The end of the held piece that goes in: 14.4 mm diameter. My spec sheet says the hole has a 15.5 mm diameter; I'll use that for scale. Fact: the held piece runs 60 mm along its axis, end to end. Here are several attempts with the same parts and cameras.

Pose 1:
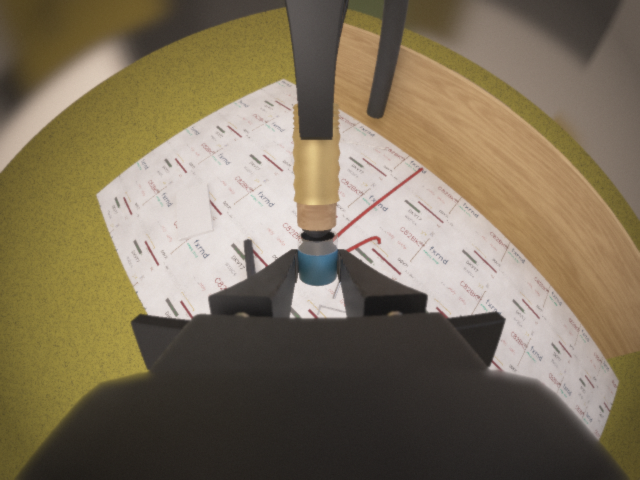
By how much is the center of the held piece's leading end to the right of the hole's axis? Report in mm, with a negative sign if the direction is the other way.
-0.3

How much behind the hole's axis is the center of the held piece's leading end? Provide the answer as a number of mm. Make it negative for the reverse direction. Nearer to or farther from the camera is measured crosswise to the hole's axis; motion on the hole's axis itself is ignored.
-4.9

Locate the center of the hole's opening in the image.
[317, 234]

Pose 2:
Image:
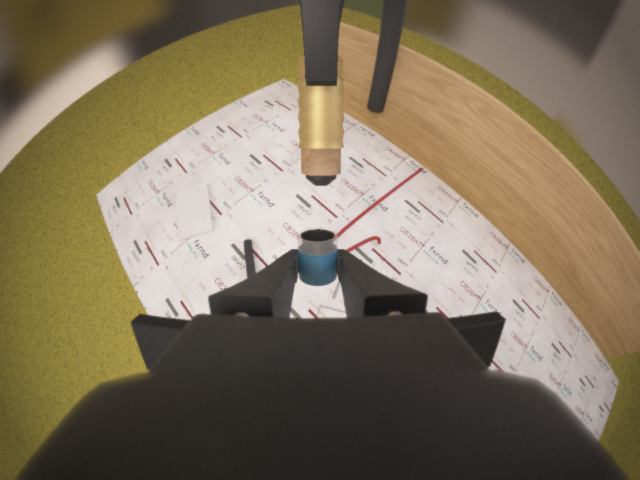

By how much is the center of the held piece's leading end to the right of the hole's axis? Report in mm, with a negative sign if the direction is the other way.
1.8

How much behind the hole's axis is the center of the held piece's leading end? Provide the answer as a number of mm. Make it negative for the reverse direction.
0.0

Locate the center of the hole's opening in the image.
[317, 234]

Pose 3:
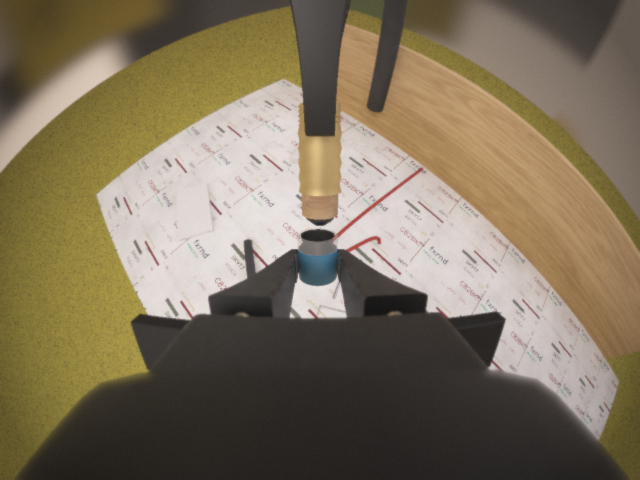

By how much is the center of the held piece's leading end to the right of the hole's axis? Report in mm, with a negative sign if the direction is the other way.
1.3

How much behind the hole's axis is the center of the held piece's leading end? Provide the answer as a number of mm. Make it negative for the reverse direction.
6.6

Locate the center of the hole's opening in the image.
[317, 234]

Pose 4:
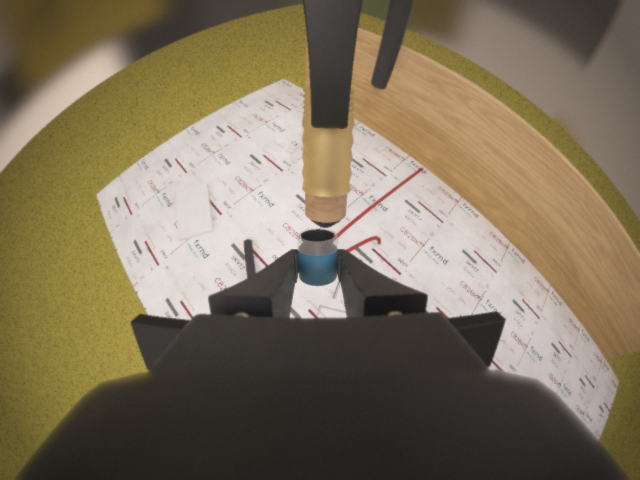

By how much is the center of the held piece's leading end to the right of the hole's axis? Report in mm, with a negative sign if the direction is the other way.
3.7

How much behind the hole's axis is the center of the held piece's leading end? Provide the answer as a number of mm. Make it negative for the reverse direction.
-8.0

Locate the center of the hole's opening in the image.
[317, 234]

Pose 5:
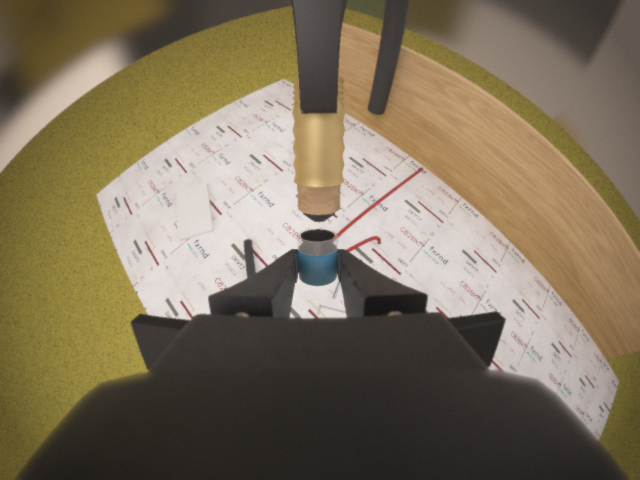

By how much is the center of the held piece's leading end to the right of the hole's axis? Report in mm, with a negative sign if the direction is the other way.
0.7

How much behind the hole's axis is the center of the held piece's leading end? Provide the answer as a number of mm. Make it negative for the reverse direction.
-11.4

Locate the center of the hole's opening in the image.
[317, 234]

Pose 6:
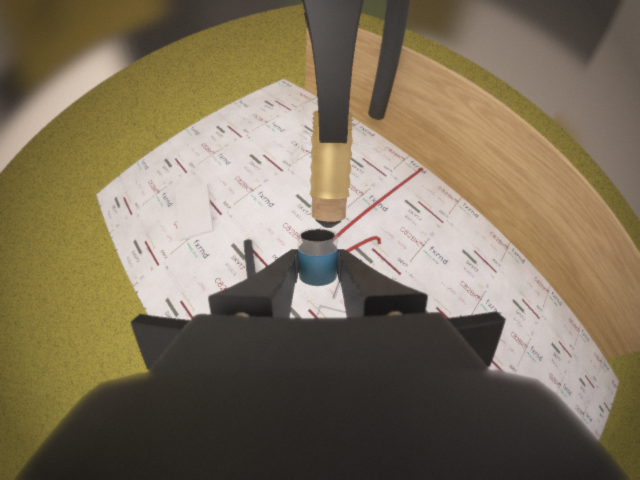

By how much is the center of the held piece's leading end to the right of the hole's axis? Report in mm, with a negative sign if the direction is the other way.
5.5

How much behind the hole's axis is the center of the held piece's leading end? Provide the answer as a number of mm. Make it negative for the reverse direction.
12.8

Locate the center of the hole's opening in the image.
[317, 234]

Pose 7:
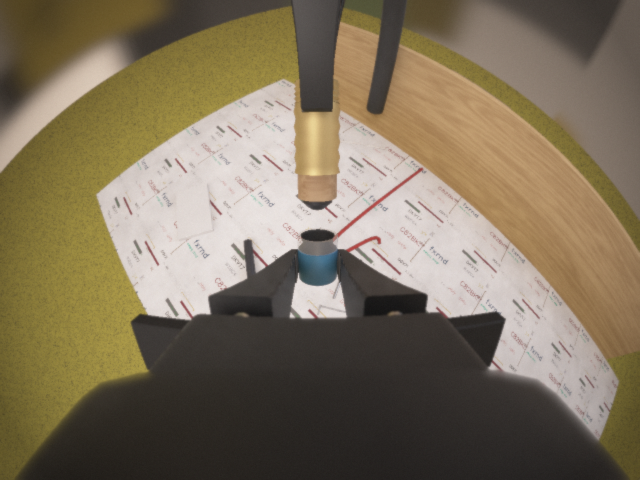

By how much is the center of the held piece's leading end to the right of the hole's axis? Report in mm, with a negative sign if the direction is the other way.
0.0

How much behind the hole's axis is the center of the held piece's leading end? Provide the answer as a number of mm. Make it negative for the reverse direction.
0.0

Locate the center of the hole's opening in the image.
[317, 234]

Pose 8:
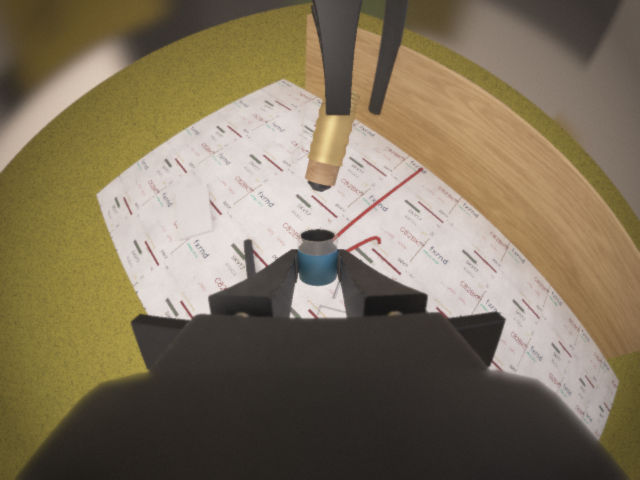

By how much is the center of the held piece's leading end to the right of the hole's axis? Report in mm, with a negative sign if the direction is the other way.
0.2

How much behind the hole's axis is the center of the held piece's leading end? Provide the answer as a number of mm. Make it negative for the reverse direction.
30.9

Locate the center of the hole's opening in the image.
[317, 234]
